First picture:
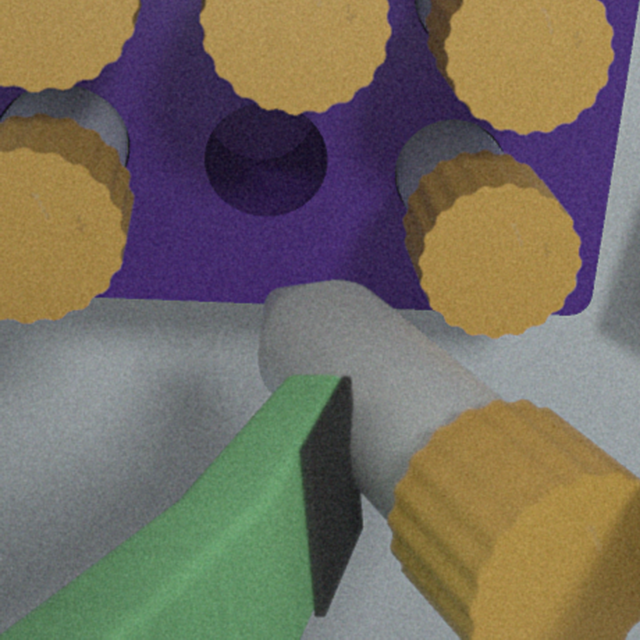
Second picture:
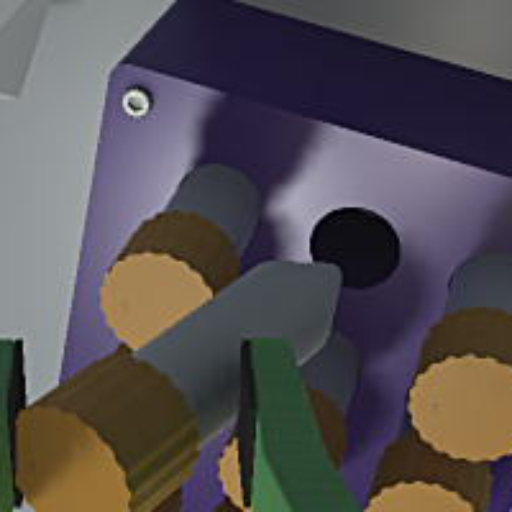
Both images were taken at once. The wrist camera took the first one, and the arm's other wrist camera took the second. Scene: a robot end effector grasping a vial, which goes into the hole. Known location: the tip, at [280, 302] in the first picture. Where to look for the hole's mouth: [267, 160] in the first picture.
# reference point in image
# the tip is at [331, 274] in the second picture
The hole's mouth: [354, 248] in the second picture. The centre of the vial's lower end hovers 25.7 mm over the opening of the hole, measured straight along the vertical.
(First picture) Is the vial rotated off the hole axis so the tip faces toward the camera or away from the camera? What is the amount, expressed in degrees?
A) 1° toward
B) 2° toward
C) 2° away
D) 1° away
B

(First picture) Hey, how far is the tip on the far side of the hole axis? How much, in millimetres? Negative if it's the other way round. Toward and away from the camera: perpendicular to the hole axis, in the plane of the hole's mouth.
9.1

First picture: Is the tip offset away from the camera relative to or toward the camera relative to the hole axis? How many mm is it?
9.1 mm away
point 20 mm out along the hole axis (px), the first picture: [273, 209]
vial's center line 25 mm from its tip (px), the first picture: [375, 392]
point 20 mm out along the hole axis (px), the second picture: [331, 309]
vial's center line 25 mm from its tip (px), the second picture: [238, 345]
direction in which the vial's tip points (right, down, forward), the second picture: [0.59, -0.44, 0.68]
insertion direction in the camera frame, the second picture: [0.31, -0.55, 0.77]
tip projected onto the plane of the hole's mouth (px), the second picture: [362, 198]
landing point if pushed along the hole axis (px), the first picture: [271, 228]
